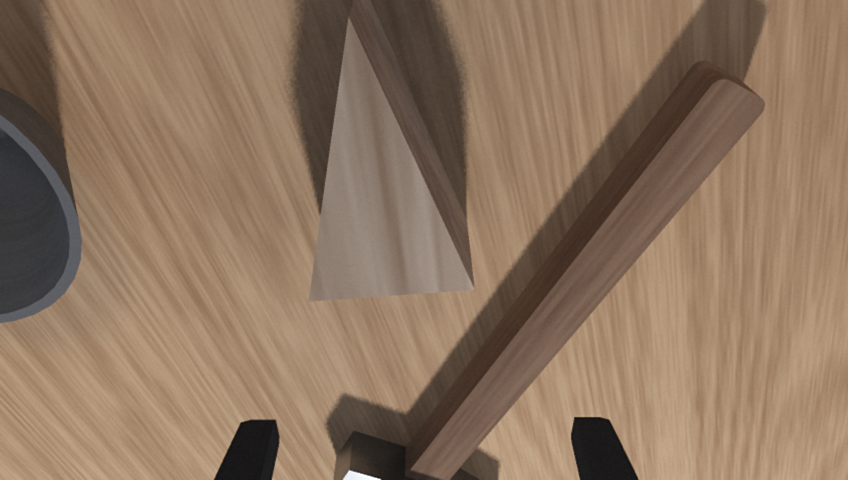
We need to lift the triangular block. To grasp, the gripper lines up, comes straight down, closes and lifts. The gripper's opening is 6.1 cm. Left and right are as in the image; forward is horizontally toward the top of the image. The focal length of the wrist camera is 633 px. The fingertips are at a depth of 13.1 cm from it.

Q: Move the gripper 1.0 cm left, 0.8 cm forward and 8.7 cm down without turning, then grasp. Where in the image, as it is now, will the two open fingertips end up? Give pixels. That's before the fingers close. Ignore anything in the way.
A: (293, 184) and (488, 182)

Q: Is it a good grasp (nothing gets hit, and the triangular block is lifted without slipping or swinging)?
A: Yes

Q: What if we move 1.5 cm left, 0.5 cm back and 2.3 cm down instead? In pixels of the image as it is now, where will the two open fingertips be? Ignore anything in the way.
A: (237, 365) and (490, 363)

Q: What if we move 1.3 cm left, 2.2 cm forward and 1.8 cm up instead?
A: (163, 430) and (534, 427)

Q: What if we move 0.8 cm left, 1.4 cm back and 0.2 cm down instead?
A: (249, 459) and (524, 457)

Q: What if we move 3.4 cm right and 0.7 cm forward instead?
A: (444, 404) and (748, 401)
